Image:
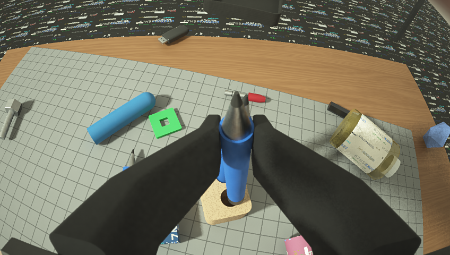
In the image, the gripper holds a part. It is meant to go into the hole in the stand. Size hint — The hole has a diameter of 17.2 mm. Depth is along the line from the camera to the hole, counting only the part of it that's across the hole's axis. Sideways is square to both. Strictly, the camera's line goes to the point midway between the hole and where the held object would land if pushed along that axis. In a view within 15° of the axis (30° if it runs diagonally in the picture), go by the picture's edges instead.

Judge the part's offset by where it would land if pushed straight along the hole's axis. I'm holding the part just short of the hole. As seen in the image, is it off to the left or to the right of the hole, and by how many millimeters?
To the right, 4.5 mm

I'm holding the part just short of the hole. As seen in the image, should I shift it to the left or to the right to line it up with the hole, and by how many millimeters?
To the left, 4.5 mm

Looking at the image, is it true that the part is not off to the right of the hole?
No

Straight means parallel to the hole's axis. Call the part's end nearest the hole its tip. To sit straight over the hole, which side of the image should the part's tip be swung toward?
Left

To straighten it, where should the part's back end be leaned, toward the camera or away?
It should be leaned away from the camera.
